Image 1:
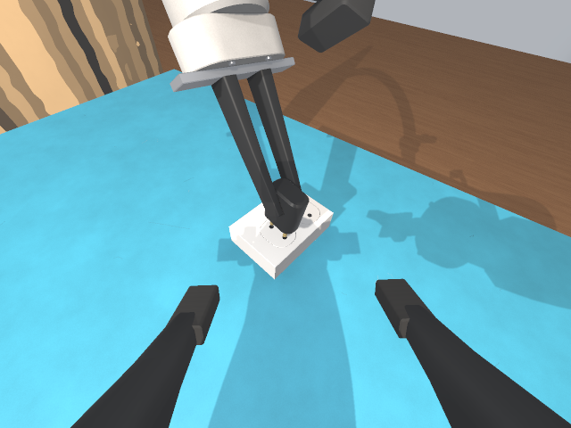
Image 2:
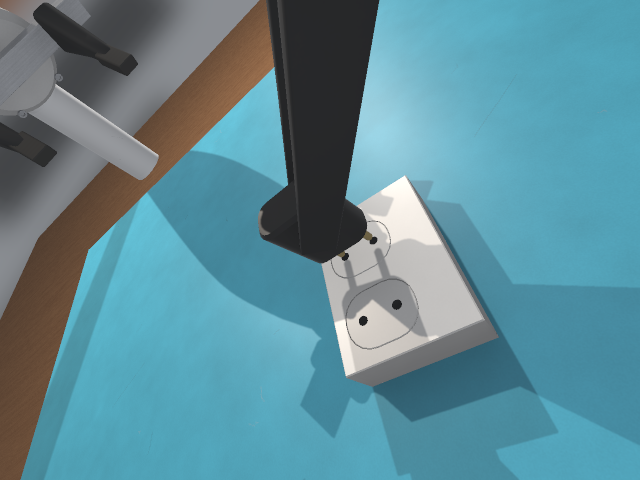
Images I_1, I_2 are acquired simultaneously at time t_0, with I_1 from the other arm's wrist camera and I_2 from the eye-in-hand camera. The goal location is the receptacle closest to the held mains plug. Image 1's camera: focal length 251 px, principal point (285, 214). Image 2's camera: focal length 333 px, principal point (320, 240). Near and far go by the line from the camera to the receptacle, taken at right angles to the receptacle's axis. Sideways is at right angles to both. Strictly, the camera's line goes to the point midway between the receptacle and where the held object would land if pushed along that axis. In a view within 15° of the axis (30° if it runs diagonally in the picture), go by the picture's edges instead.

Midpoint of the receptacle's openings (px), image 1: (278, 231)
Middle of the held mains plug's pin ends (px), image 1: (278, 229)
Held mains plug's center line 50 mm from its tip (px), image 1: (288, 196)
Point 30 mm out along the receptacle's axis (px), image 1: (279, 213)
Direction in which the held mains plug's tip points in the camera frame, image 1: [-0.21, 0.63, 0.75]
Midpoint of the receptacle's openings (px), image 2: (359, 248)
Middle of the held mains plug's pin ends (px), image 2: (355, 245)
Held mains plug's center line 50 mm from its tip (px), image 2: (294, 211)
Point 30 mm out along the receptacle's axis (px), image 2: (329, 222)
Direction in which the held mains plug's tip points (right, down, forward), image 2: [0.63, 0.32, 0.71]
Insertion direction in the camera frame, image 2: [0.58, 0.46, 0.68]
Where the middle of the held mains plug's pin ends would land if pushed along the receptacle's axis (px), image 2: (359, 248)
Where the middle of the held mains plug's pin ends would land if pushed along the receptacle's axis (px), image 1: (277, 231)
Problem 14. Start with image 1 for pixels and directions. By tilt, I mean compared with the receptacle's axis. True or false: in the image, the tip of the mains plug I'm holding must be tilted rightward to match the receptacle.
True
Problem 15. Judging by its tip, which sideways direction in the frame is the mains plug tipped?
Left
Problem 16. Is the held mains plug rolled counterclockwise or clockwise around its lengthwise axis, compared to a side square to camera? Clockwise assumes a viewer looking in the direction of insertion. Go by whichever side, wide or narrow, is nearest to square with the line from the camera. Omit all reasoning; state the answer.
Clockwise
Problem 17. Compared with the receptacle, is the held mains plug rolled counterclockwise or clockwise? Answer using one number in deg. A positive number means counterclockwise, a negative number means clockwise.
-2
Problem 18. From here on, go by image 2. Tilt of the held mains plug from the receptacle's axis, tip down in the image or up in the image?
Up
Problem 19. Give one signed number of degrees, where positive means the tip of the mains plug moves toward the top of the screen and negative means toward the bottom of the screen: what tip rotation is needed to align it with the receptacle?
-8
